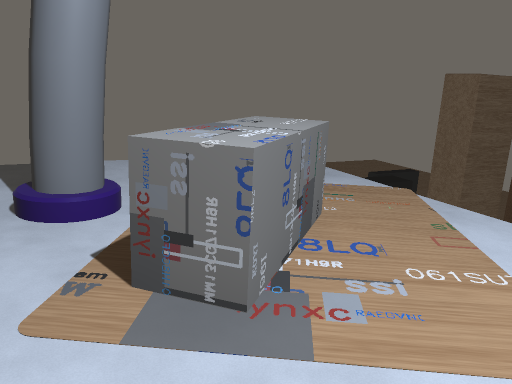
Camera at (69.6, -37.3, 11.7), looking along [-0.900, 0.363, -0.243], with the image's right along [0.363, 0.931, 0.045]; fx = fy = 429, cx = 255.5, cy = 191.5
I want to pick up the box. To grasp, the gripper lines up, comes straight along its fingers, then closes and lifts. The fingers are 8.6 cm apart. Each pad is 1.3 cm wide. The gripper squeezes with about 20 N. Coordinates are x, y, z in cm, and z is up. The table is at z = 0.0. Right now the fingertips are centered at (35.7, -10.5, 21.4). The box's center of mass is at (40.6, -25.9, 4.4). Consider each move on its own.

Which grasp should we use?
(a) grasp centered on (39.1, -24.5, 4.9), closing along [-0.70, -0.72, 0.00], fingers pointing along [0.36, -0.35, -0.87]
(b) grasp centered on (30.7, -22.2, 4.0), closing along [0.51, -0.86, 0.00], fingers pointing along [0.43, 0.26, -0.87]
(a)

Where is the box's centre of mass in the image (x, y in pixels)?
(252, 185)

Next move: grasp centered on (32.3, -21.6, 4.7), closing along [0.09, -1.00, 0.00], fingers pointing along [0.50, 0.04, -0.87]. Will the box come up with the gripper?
No.

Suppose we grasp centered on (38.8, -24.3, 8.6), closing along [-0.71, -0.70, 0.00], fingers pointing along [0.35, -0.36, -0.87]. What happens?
It's held firmly, and lifts cleanly.

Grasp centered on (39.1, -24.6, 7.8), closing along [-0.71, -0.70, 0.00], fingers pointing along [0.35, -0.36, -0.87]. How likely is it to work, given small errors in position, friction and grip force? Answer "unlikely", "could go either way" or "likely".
likely
